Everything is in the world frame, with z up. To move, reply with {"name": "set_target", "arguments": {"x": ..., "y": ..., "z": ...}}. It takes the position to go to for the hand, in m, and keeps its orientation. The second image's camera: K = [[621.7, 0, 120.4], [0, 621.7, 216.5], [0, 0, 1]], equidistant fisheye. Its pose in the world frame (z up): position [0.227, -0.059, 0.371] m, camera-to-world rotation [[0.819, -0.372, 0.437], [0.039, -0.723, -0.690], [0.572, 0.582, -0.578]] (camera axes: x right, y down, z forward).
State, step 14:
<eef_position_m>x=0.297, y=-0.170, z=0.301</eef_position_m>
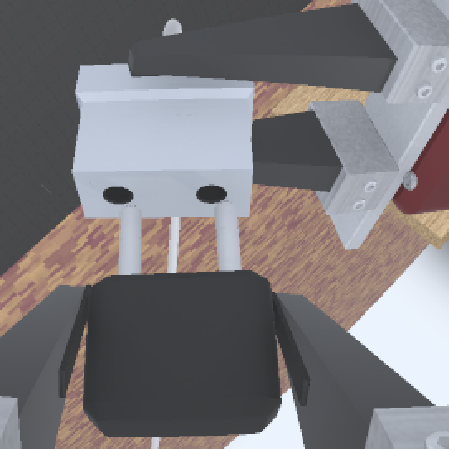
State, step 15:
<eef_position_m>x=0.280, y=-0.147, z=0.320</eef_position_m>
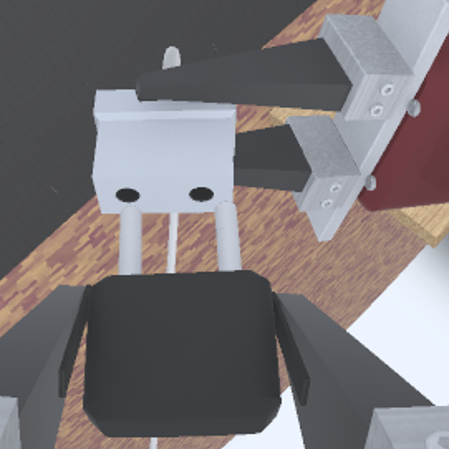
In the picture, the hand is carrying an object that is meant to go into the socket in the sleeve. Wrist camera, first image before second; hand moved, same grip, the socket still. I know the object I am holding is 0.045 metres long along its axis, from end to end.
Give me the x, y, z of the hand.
x=0.280, y=-0.147, z=0.320
